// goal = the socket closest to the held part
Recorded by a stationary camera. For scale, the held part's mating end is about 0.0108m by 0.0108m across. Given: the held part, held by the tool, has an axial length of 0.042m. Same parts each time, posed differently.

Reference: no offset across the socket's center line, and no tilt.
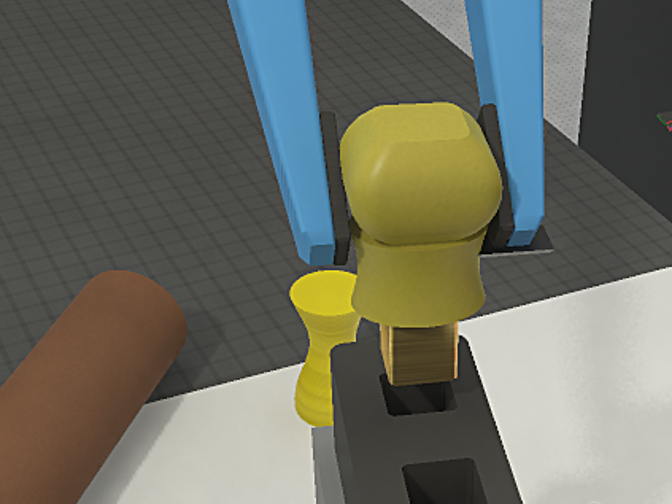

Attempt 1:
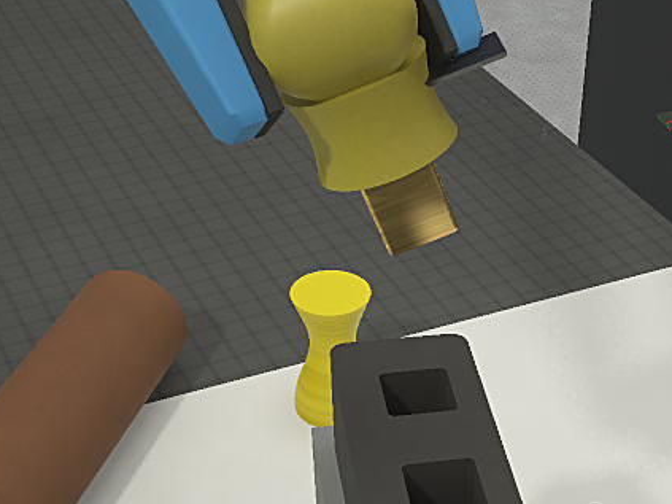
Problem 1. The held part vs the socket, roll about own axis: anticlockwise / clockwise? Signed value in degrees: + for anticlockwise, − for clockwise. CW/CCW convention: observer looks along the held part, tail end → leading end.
0
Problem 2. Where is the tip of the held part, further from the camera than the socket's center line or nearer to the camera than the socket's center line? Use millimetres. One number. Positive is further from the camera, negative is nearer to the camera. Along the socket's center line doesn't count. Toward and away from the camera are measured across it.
0.0
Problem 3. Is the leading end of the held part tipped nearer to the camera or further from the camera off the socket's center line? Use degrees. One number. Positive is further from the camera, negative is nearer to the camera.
2
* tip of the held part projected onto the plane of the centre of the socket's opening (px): x=417, y=391
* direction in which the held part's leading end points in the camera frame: [0.28, 0.68, 0.68]
